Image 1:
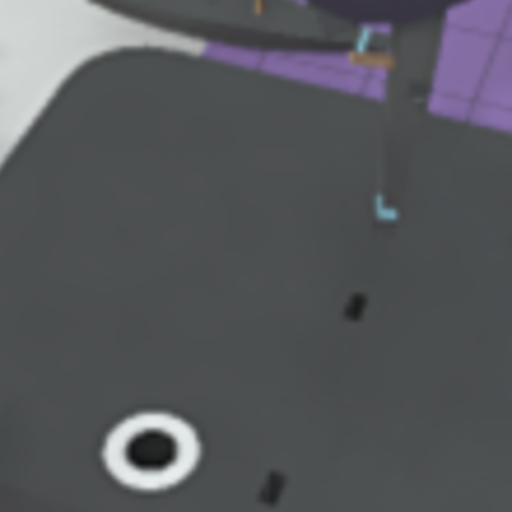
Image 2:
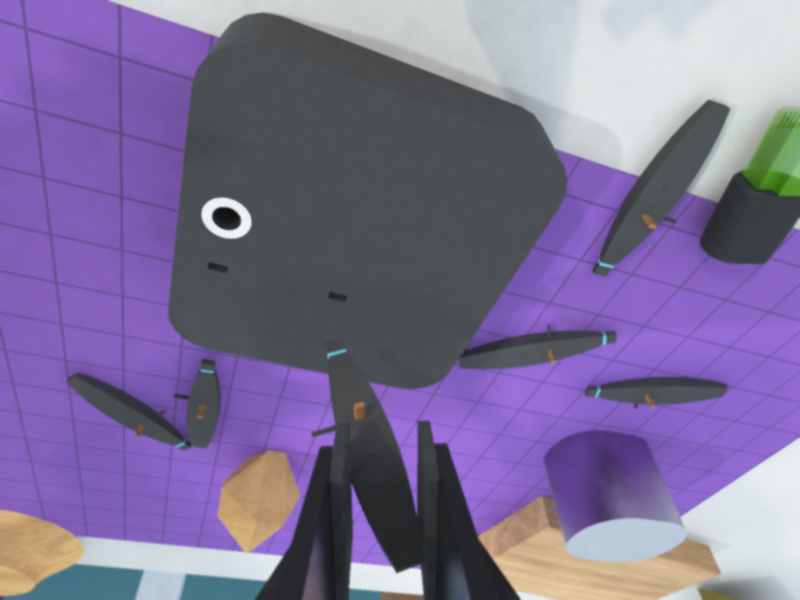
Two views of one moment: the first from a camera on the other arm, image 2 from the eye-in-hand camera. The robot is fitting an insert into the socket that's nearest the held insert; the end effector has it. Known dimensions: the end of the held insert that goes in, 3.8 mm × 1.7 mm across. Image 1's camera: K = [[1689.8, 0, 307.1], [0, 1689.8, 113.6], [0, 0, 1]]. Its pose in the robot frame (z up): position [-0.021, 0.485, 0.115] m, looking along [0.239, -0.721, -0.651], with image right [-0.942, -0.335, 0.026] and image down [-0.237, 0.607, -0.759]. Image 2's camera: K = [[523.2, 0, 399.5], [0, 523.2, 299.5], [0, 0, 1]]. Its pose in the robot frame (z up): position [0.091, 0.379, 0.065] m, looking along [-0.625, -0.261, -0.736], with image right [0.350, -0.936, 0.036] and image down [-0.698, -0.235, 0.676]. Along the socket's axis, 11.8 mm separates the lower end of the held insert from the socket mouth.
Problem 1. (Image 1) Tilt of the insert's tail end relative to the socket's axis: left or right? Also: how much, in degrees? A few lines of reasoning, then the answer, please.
Leading end at (382, 234)
20 mm back along its center line: (411, 58)
If it were straight, that would be at (393, 88)
The difference has a component of 17.0 px right
At about 10.06 px/mm, that's 17.0 / 10.06 = 1.7 mm
Its tail end leans asin(1.7 / 20) = 5° that way, so its leading end points left
Answer: Right, 5 degrees

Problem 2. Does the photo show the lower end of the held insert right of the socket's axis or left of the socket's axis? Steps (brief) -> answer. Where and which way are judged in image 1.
Leading end at (382, 234), socket at (355, 306)
Gap along the axis ≈ 11.8 mm
Pushed straight in, it lands at (376, 310)
Its miss has a component of 20.7 px right
Scale that way ≈ 9.08 px/mm
Offset = 20.7 / 9.08 = 2.3 mm
Answer: Right

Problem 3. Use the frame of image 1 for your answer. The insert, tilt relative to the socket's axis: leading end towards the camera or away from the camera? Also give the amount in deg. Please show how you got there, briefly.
If it were straight, the insert would be seen about 45° from end-on
It's seen about 64° from end-on
Its tail end leans 64 - 45 = 19° away from the camera, so its leading end points towards the camera
Answer: Towards, 19 degrees

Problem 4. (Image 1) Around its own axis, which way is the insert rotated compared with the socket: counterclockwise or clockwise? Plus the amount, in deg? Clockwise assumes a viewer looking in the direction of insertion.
Counterclockwise, 20 degrees
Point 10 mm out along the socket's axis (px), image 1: (359, 242)
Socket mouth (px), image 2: (337, 297)
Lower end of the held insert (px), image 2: (333, 342)
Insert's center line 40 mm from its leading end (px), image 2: (397, 529)
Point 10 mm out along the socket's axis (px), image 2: (335, 329)
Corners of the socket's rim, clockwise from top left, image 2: (329, 291), (347, 296), (345, 302), (327, 298)
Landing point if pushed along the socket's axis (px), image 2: (336, 304)
